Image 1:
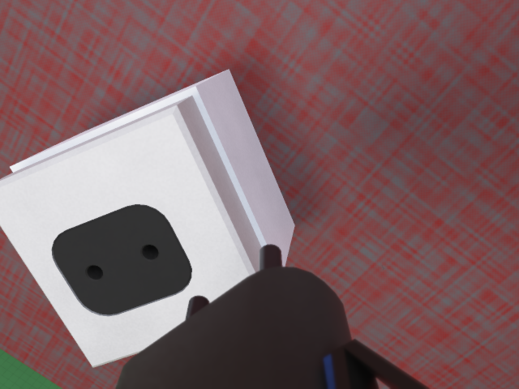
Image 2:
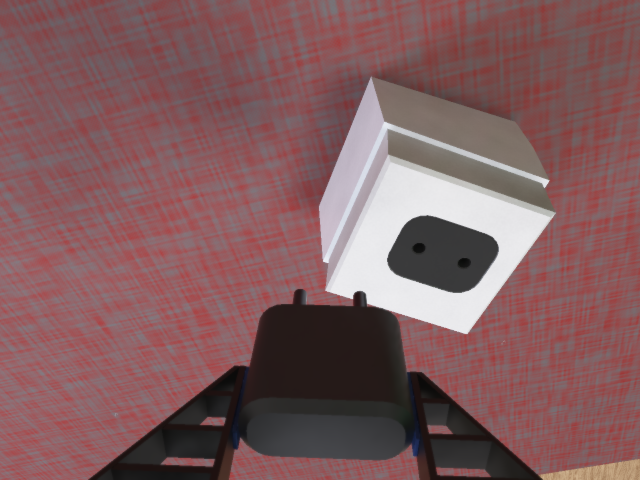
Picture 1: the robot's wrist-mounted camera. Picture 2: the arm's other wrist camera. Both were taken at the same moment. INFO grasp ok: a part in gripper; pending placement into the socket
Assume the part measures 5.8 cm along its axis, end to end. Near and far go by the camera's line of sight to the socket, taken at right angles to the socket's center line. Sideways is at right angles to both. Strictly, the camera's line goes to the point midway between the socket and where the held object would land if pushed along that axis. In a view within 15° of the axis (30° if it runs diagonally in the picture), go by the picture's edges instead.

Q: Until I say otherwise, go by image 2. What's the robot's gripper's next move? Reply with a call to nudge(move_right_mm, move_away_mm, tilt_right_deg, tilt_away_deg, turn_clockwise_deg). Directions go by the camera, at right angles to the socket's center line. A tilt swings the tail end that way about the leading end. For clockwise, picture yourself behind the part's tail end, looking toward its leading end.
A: nudge(39.2, 15.2, -4, 8, 18)
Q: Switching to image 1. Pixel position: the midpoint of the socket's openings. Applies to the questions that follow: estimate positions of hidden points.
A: (121, 263)
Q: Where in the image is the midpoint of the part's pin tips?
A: (233, 277)
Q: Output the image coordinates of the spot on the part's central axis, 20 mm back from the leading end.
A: (227, 356)
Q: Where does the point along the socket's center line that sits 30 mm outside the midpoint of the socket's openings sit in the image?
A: (77, 324)
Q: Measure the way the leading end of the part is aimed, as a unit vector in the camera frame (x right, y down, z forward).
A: [0.00, -0.47, 0.88]
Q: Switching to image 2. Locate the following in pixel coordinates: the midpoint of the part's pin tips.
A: (330, 294)
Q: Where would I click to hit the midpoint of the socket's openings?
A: (442, 256)
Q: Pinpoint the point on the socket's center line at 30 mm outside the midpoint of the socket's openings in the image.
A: (450, 310)
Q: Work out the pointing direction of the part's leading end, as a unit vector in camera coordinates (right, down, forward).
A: [0.03, -0.49, 0.87]
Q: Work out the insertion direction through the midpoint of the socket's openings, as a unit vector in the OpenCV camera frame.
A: [0.08, -0.60, 0.80]
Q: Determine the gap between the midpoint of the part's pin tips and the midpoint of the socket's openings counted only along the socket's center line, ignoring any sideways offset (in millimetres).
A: 38 mm
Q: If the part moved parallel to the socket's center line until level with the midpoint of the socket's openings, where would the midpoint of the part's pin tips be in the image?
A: (337, 227)
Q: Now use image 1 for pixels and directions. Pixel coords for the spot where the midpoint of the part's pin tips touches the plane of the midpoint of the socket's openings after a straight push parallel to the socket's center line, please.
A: (248, 208)
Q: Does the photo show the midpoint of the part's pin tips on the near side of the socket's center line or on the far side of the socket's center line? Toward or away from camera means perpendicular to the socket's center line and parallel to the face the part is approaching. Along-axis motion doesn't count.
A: Near side
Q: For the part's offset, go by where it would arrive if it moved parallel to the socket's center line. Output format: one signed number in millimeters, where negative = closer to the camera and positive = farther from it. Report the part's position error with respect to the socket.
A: -34
